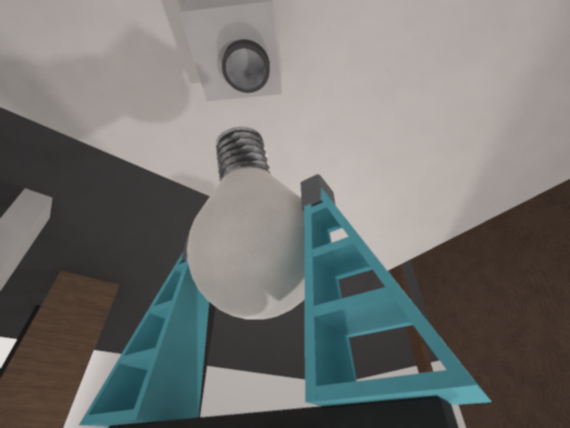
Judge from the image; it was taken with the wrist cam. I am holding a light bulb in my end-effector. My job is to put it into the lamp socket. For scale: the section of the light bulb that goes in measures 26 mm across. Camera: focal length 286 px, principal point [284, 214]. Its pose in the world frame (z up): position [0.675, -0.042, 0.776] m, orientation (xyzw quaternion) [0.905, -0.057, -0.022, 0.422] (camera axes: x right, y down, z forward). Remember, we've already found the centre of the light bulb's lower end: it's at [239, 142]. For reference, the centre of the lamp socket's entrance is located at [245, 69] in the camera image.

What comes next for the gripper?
Tilt the light bulb's tail end 14° to the left and 11° toward the viewer, pivoting on its leading end. Shift the light bulb 3.5 mm to the left and 2.2 mm toward the viewer. Then push it straight in.
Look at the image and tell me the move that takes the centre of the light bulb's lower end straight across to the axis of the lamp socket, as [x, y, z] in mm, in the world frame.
[-2.4, 3.3, 0.0]
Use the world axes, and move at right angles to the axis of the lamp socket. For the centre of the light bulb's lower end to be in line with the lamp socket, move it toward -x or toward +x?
-x
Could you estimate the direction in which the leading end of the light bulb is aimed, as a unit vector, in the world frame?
[-0.16, 0.27, -0.95]
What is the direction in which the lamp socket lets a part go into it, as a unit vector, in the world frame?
[0.00, 0.00, -1.00]
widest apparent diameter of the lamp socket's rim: 42 px
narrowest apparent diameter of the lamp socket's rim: 37 px
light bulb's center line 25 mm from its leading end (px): [246, 181]
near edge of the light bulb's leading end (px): [243, 126]
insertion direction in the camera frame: [-0.01, -0.77, 0.64]
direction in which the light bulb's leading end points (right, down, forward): [-0.20, -0.88, 0.42]
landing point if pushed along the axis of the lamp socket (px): [250, 74]
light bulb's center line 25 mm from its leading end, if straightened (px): [234, 174]
